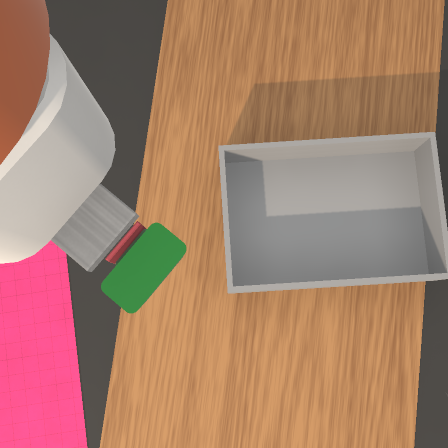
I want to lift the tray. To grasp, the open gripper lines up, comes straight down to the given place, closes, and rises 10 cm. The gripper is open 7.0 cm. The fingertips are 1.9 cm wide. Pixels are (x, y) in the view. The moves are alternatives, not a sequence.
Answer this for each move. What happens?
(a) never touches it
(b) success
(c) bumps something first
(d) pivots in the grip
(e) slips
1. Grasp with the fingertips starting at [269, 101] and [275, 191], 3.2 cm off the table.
b
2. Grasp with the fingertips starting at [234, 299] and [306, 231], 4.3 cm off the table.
a
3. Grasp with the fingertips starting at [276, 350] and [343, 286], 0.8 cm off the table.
c
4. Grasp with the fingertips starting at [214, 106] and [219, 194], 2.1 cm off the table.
c
